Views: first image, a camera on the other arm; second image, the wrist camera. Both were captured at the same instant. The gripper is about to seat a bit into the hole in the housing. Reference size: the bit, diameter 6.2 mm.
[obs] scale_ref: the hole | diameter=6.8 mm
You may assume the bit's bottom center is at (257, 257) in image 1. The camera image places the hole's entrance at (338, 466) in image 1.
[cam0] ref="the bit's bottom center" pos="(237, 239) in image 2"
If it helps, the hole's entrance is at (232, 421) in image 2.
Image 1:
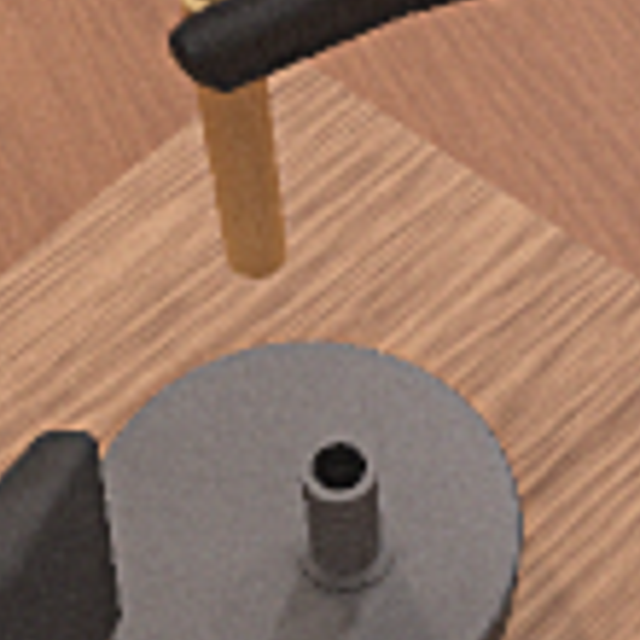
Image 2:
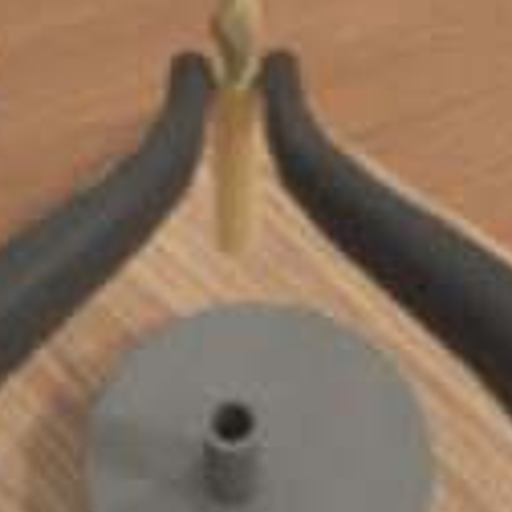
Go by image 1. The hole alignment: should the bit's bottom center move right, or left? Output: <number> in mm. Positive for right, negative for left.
6.2

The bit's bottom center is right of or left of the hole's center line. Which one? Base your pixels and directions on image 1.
left

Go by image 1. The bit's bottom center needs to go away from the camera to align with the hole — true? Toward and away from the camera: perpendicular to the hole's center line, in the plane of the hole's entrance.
no

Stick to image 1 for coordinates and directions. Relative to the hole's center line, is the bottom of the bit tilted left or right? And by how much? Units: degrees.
0°

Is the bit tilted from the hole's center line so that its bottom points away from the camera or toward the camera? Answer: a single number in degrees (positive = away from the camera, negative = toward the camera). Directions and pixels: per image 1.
0

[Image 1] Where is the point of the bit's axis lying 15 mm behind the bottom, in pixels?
(242, 153)

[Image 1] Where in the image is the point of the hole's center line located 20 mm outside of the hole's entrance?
(331, 376)

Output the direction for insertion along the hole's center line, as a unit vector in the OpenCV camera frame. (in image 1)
[-0.02, 0.48, 0.88]

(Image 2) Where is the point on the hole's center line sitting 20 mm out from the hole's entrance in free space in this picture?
(230, 355)

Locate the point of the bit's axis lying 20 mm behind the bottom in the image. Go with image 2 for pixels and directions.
(235, 147)

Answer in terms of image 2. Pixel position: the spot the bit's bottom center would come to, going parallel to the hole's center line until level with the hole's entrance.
(239, 385)

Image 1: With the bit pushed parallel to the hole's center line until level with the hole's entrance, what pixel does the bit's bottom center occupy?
(287, 460)
